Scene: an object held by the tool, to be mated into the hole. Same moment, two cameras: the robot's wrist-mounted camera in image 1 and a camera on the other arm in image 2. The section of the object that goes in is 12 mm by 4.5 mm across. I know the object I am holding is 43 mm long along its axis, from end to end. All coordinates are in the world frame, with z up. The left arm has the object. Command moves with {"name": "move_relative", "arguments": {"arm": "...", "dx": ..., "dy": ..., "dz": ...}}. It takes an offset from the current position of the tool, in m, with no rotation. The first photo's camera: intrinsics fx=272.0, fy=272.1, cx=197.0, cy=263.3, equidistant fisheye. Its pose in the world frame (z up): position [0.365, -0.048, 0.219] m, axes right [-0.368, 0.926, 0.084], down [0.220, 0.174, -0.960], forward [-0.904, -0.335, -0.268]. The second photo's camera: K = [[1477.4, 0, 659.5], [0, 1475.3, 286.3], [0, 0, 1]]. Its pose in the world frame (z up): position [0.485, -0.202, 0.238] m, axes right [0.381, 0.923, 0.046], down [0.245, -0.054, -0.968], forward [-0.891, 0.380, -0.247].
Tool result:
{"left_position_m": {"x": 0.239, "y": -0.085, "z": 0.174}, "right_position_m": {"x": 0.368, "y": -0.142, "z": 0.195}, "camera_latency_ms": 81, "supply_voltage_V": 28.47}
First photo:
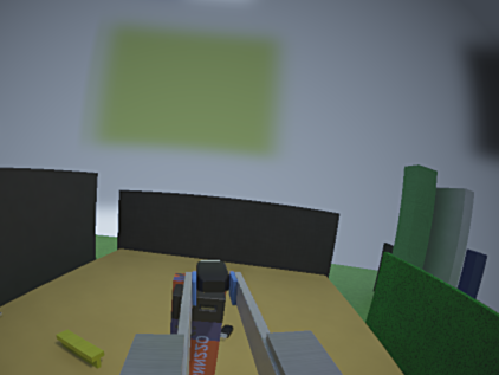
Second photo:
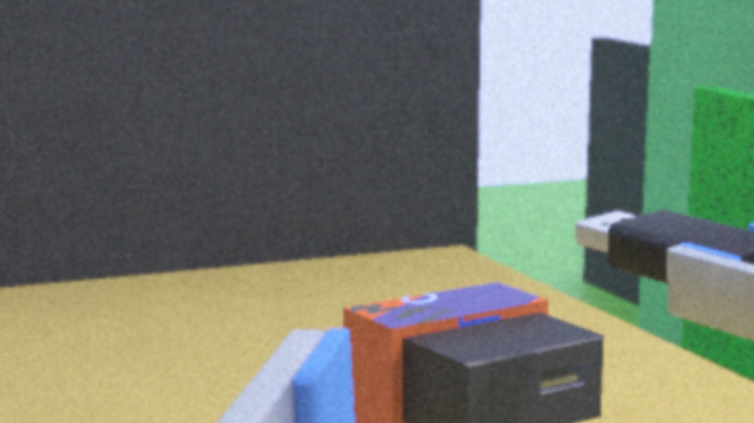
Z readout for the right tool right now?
0.195 m
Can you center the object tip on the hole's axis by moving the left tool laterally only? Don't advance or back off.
{"name": "move_relative", "arguments": {"arm": "left", "dx": -0.001, "dy": 0.002, "dz": -0.036}}
